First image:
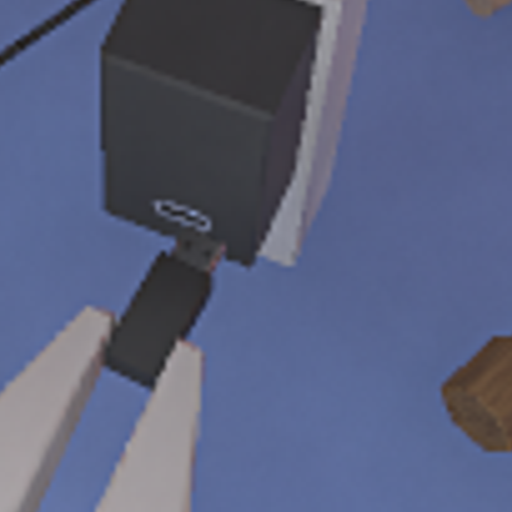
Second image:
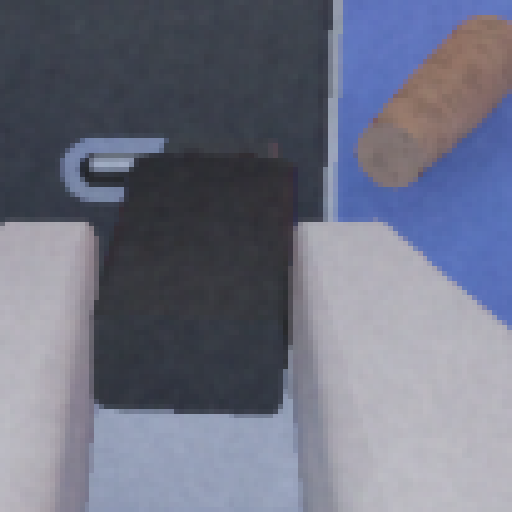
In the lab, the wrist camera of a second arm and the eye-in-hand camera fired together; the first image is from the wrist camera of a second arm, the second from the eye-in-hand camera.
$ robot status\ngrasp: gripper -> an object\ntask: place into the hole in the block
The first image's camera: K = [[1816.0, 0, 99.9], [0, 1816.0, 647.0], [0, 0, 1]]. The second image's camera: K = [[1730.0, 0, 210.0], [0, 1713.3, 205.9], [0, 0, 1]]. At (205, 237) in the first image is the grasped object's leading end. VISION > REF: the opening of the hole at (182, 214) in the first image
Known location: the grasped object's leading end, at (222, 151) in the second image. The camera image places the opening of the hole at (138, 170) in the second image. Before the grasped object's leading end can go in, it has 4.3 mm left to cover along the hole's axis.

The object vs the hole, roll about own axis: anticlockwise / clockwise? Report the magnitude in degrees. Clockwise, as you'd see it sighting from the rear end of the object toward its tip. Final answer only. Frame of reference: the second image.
0°
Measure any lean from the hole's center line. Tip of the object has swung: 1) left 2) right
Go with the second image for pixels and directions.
2
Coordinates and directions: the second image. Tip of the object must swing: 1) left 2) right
1
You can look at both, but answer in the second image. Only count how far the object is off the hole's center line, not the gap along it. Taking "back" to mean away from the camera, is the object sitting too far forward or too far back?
too far forward
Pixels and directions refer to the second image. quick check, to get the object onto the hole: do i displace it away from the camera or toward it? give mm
away from the camera, 3.6 mm
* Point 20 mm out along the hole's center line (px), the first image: (138, 311)
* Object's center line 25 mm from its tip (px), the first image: (137, 356)
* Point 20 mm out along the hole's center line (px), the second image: (129, 306)
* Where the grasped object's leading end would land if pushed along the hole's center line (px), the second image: (221, 126)
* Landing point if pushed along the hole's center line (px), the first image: (215, 217)
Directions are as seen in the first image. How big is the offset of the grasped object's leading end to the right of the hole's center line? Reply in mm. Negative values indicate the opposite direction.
5.3
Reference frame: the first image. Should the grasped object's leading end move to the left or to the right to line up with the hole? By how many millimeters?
Left, 5.3 mm
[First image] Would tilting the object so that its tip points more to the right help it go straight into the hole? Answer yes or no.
no
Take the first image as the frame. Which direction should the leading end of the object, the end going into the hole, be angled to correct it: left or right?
left
